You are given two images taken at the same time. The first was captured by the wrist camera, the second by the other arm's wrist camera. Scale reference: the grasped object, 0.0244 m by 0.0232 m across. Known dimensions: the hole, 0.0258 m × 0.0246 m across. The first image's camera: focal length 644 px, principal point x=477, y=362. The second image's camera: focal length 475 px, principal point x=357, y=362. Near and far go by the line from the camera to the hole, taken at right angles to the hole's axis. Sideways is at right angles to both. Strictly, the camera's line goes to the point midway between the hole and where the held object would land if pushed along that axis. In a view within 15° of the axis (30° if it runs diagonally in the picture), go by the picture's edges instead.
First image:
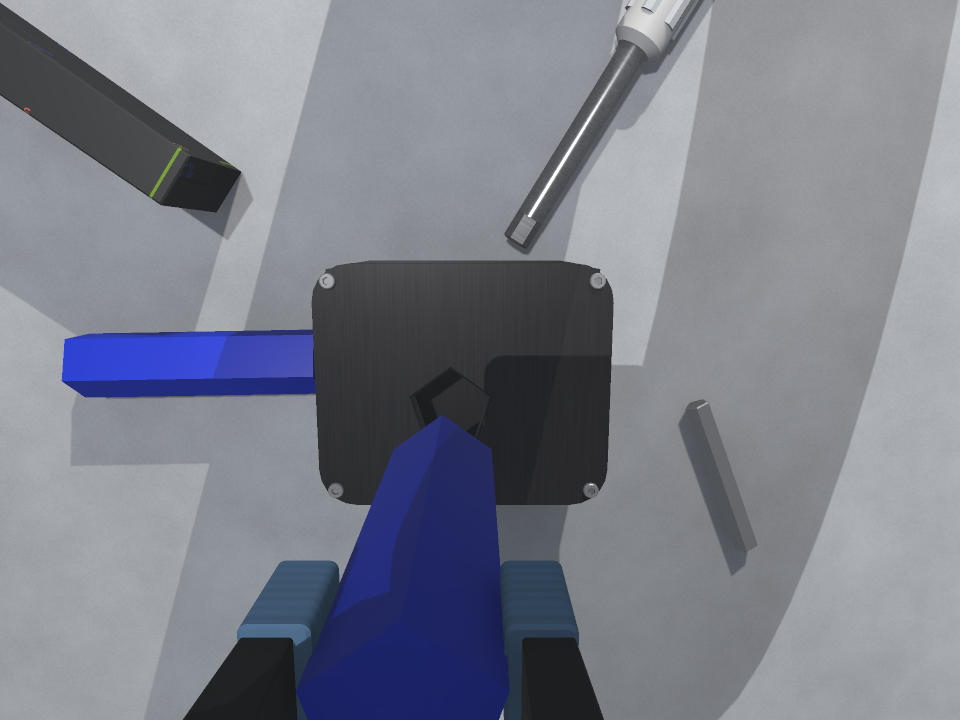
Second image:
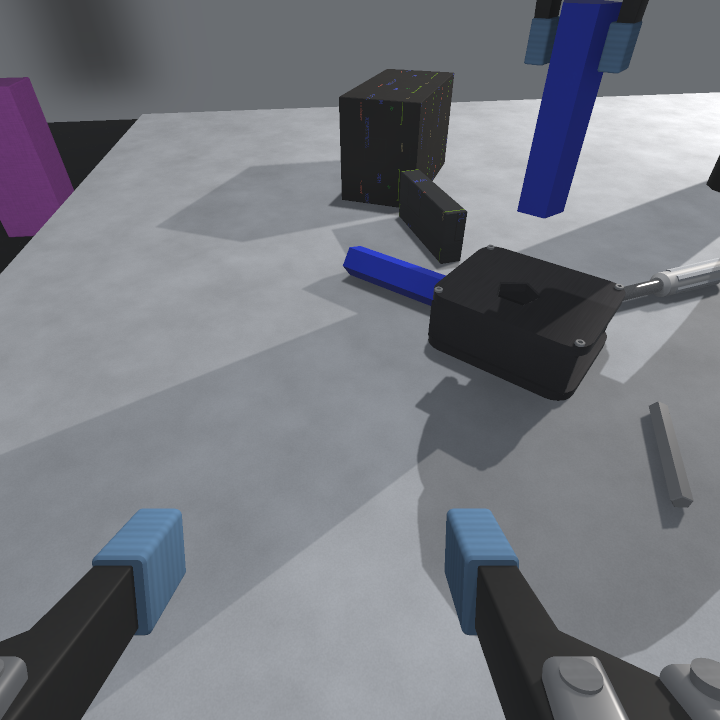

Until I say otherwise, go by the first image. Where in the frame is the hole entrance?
x=451, y=409

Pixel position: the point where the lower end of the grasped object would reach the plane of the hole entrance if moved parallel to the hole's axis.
x=451, y=411

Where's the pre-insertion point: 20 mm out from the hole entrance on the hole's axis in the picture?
x=448, y=426

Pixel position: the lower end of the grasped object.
x=442, y=464

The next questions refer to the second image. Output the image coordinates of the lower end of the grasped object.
x=538, y=208

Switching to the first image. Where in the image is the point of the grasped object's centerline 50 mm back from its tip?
x=428, y=559

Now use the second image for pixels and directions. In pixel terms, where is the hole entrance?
x=517, y=292

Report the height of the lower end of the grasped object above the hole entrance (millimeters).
53.0 mm

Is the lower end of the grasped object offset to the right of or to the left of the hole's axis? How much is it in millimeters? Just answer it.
Left, 0.1 mm

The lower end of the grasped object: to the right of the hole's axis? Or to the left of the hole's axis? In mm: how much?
Left, 0.1 mm

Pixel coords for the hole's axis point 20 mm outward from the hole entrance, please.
x=525, y=263

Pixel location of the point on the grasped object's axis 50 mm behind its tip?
x=564, y=105

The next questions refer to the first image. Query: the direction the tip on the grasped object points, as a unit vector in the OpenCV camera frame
[0.00, -0.18, 0.98]

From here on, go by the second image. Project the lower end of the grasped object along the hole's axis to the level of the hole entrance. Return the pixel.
x=517, y=292

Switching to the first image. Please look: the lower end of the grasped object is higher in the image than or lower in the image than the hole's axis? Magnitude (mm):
Lower, 0.5 mm
